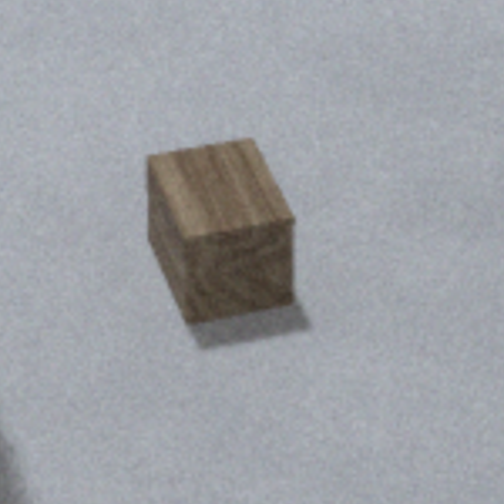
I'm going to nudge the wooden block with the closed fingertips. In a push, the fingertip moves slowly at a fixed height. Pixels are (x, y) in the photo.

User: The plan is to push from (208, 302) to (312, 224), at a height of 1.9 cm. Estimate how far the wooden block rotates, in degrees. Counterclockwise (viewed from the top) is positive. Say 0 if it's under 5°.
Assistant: 29
